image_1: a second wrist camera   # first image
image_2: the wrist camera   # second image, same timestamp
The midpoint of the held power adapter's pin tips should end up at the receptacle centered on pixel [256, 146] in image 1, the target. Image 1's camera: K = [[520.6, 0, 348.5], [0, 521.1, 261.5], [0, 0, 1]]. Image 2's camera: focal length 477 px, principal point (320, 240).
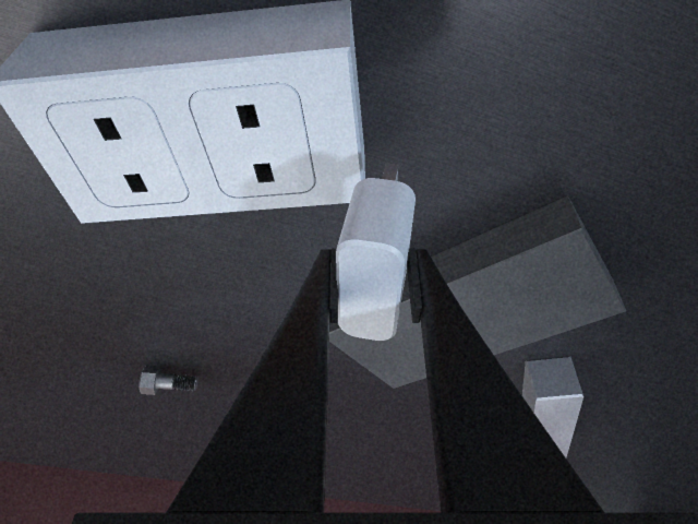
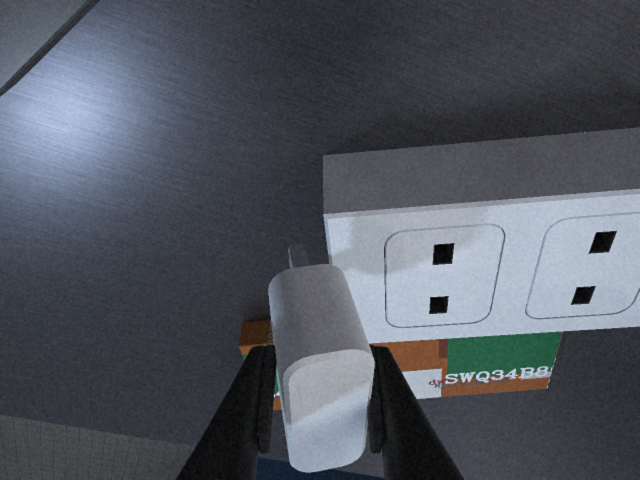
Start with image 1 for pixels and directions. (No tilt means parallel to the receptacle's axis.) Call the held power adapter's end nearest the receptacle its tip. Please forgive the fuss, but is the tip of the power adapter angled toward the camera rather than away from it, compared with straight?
Yes
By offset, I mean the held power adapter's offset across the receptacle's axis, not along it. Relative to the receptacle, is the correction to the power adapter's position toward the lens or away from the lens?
Toward the lens
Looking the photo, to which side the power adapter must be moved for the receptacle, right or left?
Left
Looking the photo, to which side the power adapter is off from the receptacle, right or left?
Right
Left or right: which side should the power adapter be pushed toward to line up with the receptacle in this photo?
left
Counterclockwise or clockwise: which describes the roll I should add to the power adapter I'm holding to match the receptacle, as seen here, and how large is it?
Counterclockwise, 5.8°.
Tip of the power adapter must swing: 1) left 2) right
1
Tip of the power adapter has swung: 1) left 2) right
2
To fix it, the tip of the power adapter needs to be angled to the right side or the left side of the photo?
It needs to be angled to the left side.
